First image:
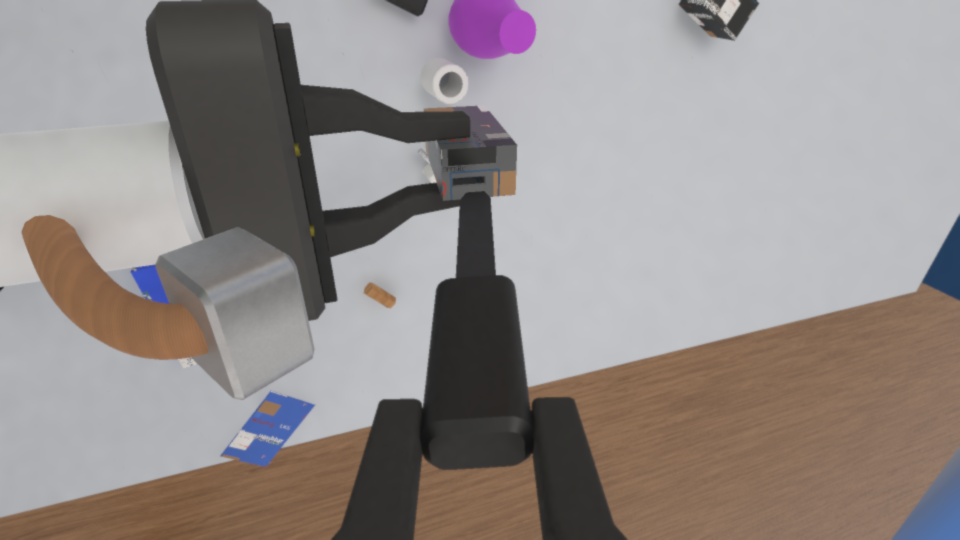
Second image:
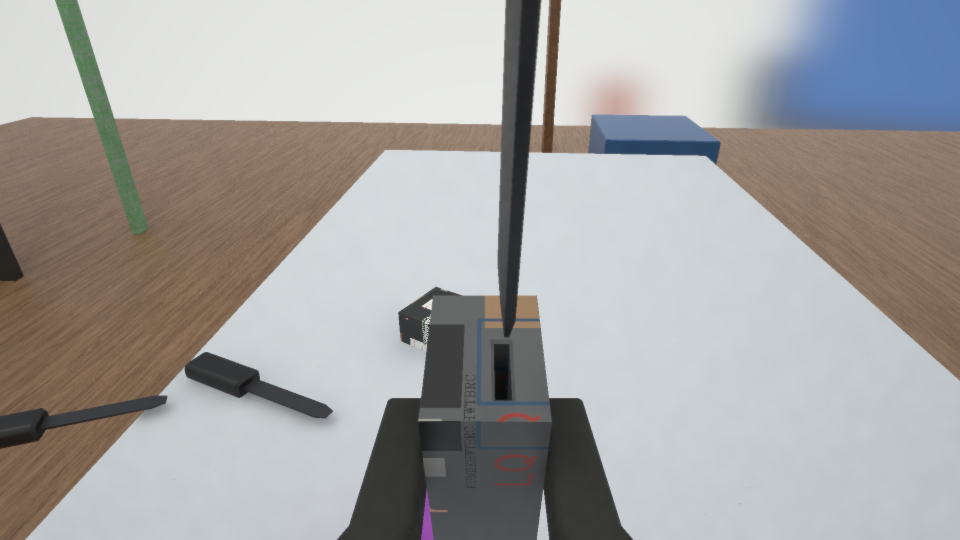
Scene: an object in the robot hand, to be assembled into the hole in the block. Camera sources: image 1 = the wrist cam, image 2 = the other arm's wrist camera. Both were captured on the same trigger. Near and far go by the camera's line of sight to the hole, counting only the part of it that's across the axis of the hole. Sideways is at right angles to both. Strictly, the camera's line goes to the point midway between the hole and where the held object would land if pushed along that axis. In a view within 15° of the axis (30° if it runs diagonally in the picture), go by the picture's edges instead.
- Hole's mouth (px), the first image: [469, 181]
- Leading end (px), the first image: [475, 192]
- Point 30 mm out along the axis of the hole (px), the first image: [483, 210]
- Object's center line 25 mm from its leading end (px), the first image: [475, 219]
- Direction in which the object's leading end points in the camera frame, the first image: [-0.01, -0.51, 0.86]
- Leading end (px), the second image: [504, 319]
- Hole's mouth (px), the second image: [502, 368]
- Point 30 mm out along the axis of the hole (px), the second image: [506, 236]
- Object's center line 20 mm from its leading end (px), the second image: [508, 238]
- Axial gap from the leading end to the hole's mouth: 12.3 mm
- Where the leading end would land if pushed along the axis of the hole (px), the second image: [503, 367]
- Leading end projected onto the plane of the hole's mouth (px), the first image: [469, 181]
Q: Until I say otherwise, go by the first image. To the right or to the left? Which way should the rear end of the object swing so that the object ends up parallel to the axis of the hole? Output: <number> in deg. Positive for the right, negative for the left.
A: 9.8
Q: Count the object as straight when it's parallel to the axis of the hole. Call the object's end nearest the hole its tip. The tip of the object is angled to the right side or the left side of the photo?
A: It is angled to the right side.
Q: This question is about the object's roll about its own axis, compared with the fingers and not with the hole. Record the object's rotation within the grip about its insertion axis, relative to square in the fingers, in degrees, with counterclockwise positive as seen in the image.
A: +4.3°
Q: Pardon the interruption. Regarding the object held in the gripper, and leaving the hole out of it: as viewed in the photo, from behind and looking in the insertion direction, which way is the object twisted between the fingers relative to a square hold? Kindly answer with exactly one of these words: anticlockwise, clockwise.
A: anticlockwise
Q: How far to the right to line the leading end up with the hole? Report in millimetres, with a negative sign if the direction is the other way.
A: -0.3
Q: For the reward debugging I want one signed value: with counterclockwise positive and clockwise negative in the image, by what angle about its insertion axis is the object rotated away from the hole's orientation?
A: 4.3°
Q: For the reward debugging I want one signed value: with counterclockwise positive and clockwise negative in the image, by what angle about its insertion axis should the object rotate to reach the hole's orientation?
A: -4.3°
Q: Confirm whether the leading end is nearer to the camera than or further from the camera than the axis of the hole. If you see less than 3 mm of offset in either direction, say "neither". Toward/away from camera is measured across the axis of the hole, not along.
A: neither
